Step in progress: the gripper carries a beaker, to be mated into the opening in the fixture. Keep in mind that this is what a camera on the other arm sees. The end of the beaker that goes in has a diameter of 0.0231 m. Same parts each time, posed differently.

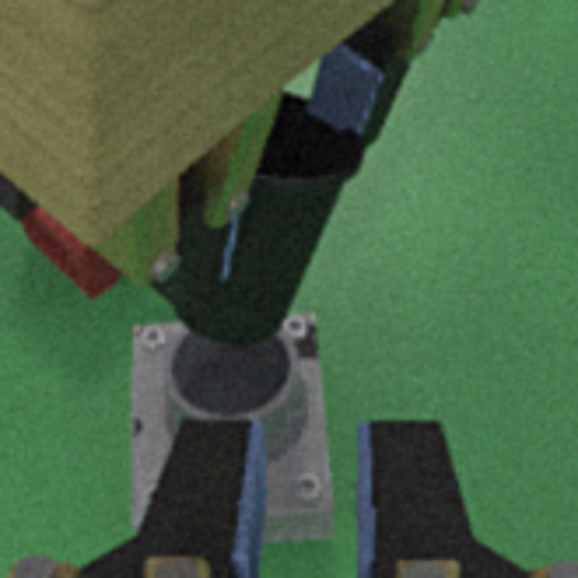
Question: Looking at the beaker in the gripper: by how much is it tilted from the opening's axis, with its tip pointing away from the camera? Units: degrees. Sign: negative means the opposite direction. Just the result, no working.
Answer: -16

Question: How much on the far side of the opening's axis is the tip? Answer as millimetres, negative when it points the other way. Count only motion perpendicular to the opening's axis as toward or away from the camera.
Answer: -3.2

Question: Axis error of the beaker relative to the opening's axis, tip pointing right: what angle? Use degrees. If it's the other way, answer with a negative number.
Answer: -15

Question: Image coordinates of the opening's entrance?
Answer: (230, 364)

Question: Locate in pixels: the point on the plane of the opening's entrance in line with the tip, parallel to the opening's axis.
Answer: (237, 376)

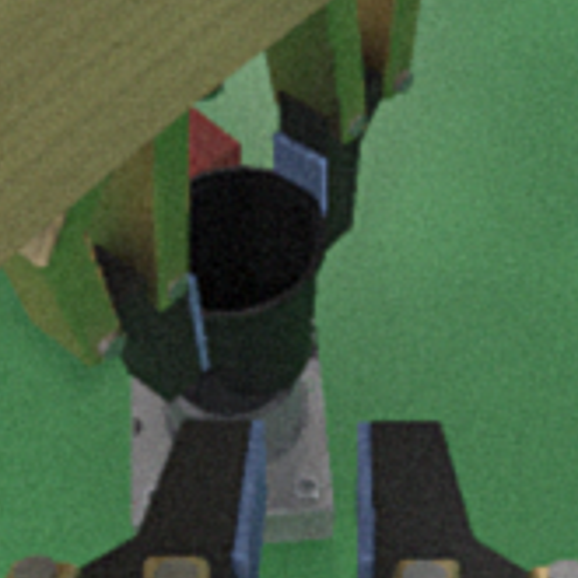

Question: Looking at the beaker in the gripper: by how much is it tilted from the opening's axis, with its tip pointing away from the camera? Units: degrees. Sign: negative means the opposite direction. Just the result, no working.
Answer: 1

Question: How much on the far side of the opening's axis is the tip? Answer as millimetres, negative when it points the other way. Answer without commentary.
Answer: 0.6

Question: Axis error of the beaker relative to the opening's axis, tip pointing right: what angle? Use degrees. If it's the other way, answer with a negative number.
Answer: 5

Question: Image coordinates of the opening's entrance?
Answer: (230, 364)

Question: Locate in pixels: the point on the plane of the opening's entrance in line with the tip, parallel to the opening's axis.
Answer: (260, 359)

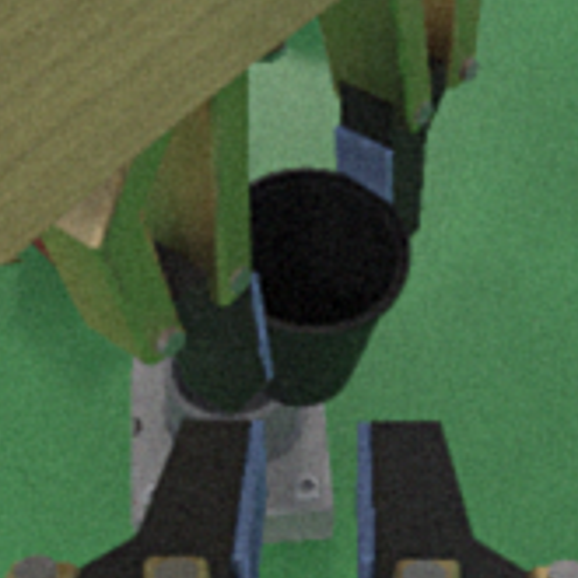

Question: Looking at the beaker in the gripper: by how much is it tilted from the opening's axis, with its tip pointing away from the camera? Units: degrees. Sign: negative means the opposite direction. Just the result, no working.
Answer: 4

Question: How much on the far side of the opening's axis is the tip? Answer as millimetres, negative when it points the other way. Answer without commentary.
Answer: -7.3

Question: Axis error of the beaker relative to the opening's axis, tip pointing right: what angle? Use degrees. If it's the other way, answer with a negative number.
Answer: -3

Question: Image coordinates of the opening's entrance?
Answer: (230, 364)

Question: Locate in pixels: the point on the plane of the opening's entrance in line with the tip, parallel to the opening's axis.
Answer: (300, 386)

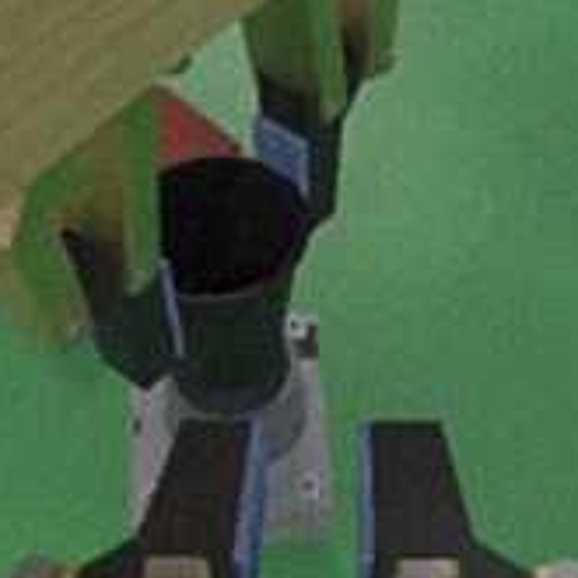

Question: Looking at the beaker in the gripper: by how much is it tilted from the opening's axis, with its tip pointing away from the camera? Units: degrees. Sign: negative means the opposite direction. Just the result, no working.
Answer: 0

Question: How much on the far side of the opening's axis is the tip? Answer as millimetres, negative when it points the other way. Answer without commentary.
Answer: 0.0

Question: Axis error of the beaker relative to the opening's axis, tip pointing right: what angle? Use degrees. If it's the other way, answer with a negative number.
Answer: 0

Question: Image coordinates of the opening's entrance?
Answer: (230, 364)

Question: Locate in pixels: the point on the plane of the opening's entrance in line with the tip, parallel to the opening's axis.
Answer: (230, 364)

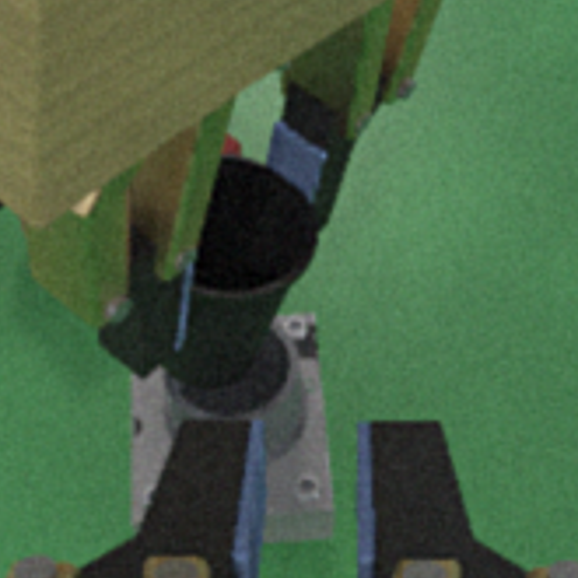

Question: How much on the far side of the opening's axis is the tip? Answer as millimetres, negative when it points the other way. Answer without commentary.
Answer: 2.9

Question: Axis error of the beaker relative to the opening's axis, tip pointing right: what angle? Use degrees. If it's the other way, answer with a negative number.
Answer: -10

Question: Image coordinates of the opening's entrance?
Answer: (230, 364)

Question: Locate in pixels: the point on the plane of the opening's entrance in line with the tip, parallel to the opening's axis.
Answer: (206, 357)

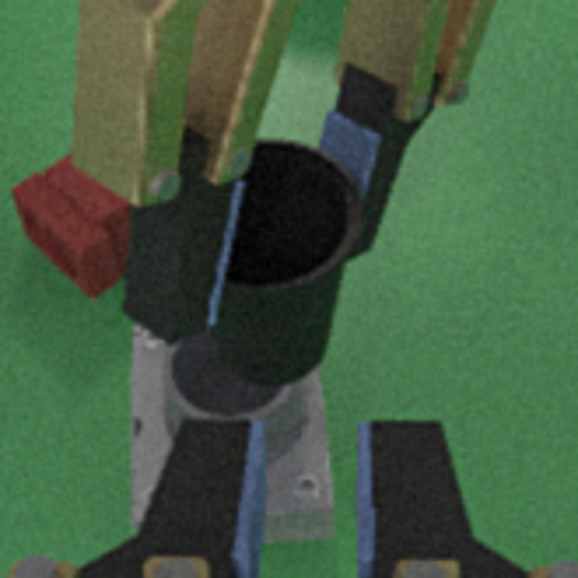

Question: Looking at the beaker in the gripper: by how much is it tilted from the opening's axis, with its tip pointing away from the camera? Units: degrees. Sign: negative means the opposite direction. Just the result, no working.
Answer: 0

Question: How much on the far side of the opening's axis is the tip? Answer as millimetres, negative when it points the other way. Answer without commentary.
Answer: -4.9

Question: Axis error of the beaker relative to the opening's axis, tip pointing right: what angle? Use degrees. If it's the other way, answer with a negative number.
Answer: 1

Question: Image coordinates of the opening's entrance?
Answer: (230, 364)

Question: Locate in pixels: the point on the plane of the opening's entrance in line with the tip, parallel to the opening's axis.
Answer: (275, 378)

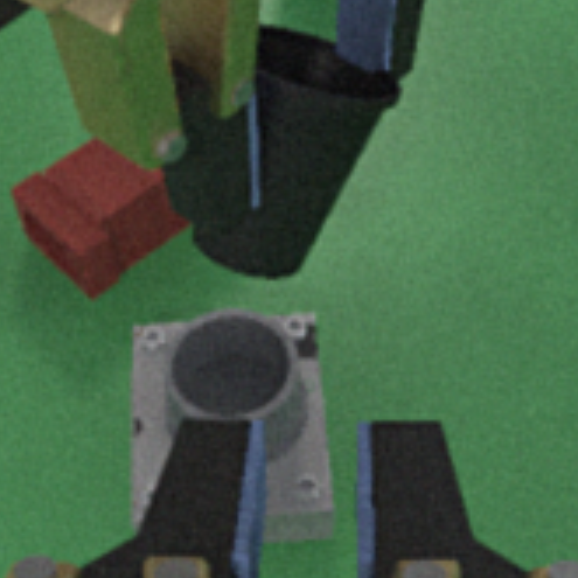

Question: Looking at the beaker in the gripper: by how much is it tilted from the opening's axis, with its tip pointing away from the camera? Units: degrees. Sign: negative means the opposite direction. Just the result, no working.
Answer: -22

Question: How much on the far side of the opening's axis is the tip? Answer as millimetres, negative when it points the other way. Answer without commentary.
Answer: 5.5

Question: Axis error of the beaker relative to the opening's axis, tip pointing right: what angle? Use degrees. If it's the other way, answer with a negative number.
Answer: -20

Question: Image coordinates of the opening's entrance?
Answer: (230, 364)

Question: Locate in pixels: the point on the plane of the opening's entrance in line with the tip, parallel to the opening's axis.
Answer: (256, 341)

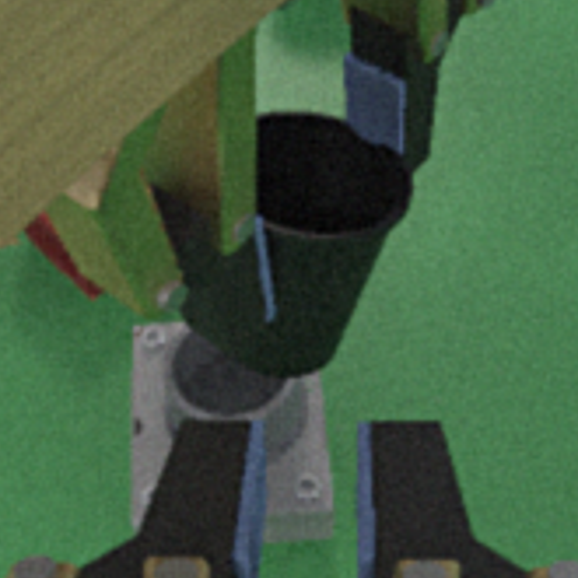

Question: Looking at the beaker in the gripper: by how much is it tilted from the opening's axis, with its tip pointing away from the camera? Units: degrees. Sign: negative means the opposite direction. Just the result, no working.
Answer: -9

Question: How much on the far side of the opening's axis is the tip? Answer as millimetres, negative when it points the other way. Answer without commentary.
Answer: -10.8

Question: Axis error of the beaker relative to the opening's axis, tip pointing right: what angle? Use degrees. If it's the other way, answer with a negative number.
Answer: -10

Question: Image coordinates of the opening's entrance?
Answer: (230, 364)

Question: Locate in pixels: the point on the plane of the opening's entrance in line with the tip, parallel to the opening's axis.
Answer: (284, 401)
